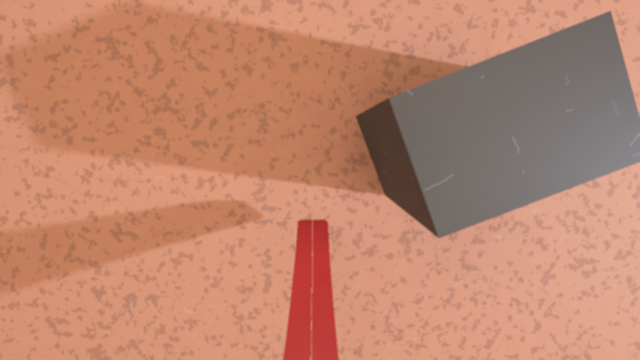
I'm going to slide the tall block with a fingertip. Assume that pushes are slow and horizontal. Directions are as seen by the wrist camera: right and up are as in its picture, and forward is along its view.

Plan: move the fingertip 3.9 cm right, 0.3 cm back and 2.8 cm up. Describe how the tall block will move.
It slides along with almost no turn.

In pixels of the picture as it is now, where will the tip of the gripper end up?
(419, 148)

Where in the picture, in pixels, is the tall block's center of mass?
(462, 131)

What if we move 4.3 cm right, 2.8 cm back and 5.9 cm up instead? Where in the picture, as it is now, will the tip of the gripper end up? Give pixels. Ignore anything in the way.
(456, 37)

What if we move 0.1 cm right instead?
(316, 225)

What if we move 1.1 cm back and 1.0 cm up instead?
(312, 200)

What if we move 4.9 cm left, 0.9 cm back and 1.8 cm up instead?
(173, 176)

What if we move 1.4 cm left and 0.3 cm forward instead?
(275, 223)

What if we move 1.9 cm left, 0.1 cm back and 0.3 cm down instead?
(263, 232)
